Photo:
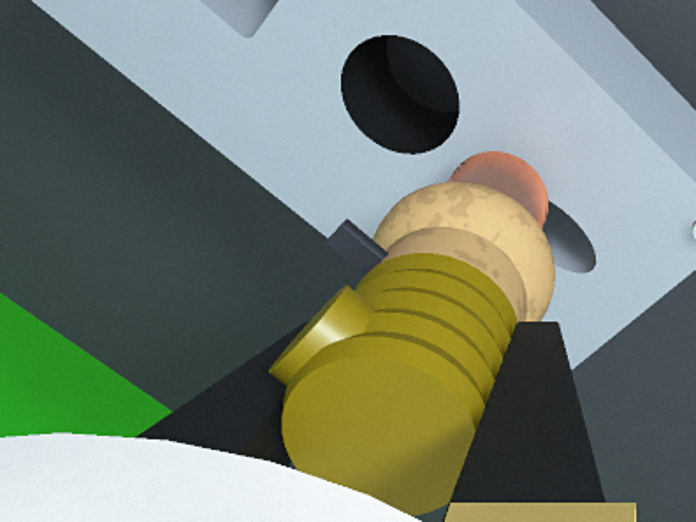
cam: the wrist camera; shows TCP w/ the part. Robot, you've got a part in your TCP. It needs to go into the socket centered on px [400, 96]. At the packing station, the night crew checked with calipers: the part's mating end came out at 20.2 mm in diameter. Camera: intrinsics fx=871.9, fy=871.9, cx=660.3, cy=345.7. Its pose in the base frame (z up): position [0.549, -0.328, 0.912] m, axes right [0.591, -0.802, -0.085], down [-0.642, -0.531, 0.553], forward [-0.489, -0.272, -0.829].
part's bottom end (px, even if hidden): [498, 199]
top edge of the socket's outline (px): [389, 35]
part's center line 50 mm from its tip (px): [444, 311]
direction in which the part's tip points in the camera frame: [0.00, -0.48, 0.88]
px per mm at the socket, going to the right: 5.1
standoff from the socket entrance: 2.0 mm
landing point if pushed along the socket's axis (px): [501, 195]
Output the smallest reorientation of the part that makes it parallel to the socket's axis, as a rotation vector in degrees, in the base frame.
[-1, -7, 0]
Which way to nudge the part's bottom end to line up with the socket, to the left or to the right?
left
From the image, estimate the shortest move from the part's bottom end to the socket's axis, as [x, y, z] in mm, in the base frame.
[5.3, 25.7, 0.0]
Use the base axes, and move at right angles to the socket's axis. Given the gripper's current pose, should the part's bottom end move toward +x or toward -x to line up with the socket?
+x
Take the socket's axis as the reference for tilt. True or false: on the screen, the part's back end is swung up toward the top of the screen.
True
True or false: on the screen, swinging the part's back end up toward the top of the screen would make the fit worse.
True
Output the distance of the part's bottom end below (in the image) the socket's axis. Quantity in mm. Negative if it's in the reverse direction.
19.6
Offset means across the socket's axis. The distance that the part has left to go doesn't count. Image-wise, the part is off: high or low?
Low
